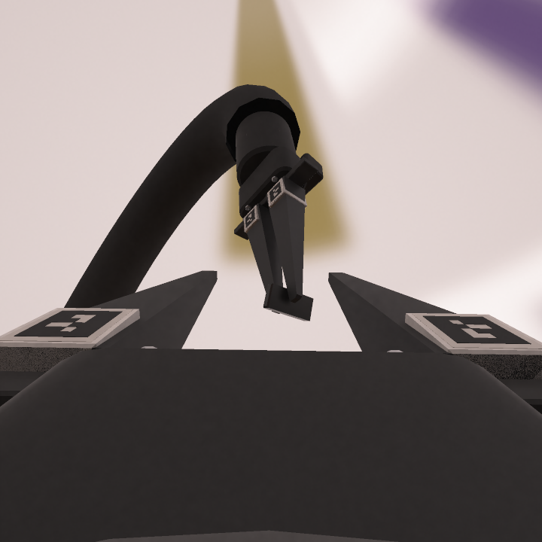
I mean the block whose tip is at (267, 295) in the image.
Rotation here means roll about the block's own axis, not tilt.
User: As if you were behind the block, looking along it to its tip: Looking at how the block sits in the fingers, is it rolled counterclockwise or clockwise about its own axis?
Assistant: Counterclockwise

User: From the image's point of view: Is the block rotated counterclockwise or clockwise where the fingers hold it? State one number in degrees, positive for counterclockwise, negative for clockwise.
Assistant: -27

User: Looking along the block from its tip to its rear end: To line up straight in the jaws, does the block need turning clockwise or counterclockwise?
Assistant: Counterclockwise

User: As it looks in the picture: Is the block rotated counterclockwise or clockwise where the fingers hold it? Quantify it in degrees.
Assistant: Clockwise, 27°
